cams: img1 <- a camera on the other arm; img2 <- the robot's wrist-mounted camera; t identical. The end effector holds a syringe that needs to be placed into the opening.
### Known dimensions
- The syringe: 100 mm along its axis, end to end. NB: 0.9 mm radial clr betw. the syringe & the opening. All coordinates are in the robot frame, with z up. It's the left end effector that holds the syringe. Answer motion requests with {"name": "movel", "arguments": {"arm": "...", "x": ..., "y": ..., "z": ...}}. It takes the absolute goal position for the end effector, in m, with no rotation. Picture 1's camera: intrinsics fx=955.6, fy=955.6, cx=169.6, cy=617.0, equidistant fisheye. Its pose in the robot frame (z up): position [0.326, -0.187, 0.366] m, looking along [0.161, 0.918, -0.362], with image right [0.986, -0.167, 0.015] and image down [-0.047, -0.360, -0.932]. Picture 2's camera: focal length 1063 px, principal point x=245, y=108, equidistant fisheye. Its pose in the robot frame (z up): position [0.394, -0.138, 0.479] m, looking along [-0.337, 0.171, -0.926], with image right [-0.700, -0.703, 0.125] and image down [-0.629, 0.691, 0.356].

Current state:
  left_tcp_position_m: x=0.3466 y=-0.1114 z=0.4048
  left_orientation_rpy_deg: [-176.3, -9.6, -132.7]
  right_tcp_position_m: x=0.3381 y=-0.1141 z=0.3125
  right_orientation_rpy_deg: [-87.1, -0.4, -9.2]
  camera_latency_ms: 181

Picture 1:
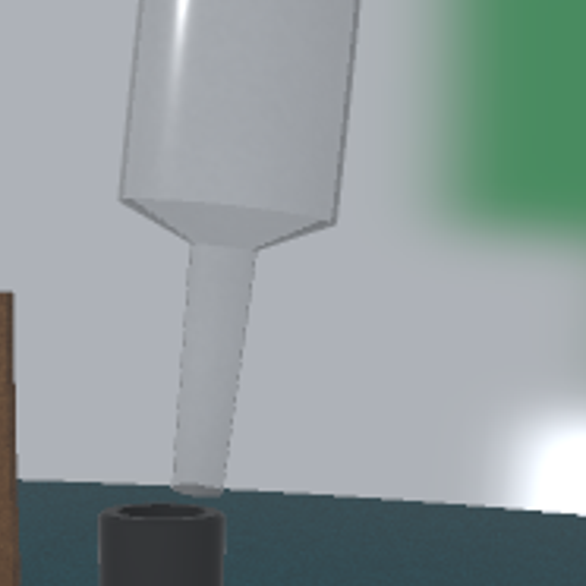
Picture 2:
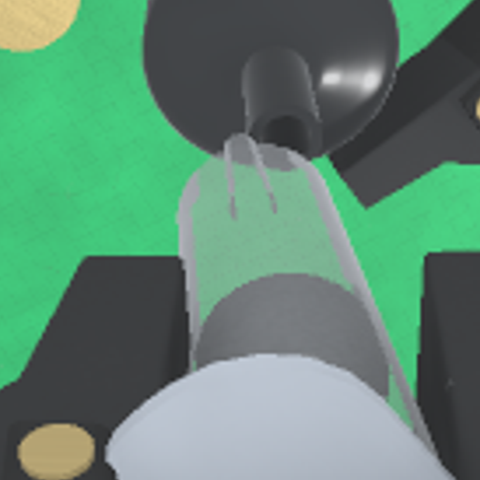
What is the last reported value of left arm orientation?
[-176.3, -9.6, -132.7]
